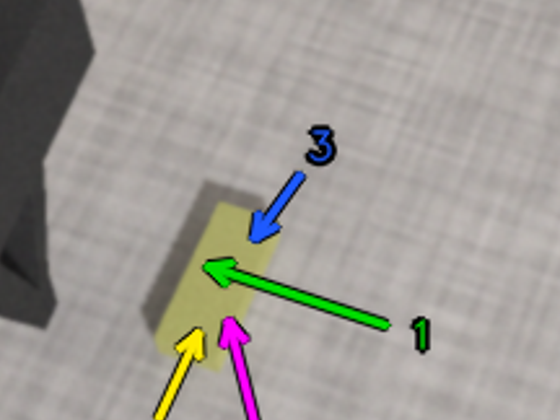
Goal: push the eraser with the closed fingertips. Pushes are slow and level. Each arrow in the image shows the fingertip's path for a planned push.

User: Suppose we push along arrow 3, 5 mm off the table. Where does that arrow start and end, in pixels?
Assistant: From (299, 175) to (254, 237)

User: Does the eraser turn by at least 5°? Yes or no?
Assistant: No
